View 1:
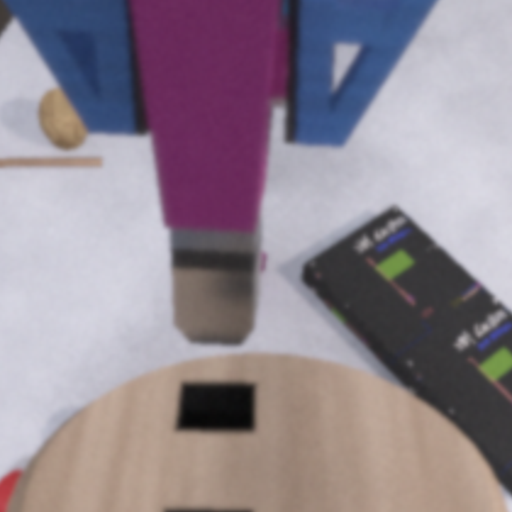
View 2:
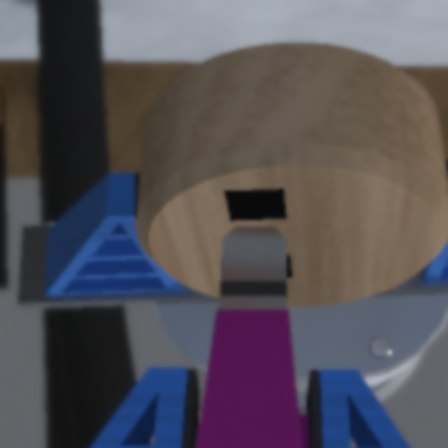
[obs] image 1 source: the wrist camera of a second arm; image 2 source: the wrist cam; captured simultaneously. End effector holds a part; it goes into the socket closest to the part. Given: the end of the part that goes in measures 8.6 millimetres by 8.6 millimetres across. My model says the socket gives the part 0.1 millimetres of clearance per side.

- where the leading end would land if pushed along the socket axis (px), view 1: (219, 385)

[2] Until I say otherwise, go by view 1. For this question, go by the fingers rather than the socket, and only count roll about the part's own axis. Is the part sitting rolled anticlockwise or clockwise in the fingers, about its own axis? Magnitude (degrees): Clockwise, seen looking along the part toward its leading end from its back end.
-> anticlockwise, 1°
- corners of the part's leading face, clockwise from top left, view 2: (235, 226), (274, 226), (274, 248), (236, 248)
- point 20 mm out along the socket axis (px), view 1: (214, 253)

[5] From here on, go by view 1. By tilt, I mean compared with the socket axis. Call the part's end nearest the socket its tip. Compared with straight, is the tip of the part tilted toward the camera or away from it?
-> The tip is tilted 6° toward the camera.
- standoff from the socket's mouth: 7.6 mm
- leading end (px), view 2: (254, 237)
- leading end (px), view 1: (218, 332)

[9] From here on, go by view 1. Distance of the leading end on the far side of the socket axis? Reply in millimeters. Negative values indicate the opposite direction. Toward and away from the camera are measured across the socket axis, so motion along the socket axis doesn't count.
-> 3.6
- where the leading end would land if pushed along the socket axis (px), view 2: (255, 192)
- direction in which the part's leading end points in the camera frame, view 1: [-0.03, 0.86, 0.51]
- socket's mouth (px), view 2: (256, 205)
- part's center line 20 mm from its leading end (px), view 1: (217, 159)
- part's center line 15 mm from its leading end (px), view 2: (253, 332)
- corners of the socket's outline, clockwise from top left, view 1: (181, 380), (256, 382), (255, 433), (174, 431)
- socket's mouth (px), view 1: (216, 406)
